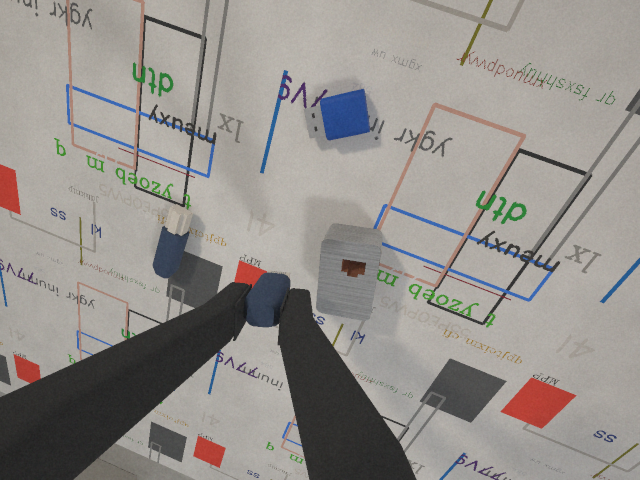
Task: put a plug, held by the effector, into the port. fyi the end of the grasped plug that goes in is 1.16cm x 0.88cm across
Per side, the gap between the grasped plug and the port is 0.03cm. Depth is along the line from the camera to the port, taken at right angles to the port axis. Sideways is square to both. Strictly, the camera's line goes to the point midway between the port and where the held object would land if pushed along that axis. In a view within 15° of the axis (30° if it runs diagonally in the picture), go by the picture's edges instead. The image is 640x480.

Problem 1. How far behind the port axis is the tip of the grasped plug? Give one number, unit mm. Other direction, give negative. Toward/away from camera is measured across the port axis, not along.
18.6
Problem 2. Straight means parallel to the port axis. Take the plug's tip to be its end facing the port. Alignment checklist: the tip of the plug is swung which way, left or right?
left
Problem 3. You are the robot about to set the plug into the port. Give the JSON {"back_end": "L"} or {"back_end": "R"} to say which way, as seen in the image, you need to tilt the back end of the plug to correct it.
{"back_end": "L"}
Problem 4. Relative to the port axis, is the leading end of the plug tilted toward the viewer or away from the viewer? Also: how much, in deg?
17 degrees away
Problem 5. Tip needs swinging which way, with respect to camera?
Toward the camera.
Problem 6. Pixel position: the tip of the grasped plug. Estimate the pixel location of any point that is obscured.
(278, 277)
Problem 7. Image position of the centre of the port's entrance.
(353, 267)
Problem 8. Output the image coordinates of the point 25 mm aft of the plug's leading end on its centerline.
(271, 292)
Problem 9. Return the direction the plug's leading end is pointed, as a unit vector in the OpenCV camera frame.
[0.01, -0.17, 0.98]
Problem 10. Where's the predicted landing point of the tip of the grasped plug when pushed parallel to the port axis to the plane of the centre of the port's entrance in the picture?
(284, 268)
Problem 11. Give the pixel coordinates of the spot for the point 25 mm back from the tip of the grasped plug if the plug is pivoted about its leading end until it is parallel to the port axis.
(260, 304)
